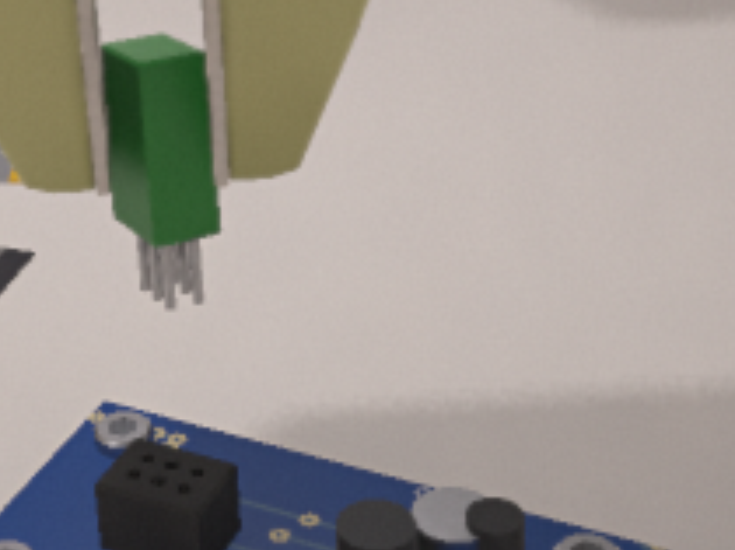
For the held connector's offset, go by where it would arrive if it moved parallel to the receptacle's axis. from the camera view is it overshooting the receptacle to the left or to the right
to the right
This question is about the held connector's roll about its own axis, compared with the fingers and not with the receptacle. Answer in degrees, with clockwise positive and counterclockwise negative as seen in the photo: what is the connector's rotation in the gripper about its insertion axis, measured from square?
-22.8°
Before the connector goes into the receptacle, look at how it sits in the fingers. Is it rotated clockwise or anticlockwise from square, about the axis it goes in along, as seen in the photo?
It's rotated anticlockwise from square.
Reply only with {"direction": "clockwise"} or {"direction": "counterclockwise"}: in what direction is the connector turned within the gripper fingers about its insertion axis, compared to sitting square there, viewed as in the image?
{"direction": "counterclockwise"}
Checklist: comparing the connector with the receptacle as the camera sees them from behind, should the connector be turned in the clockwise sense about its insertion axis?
No
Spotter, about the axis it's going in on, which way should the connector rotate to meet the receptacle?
Counterclockwise
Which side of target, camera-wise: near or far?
Near.
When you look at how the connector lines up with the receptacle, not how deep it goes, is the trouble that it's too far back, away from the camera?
No
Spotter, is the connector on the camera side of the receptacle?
Yes
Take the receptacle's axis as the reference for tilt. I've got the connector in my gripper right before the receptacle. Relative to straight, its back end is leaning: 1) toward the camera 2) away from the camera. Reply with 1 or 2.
2
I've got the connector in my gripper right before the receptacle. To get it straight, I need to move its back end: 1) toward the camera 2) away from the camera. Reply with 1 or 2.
1
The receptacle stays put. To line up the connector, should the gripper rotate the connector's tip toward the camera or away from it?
Rotate the tip 9.9° away from the camera.
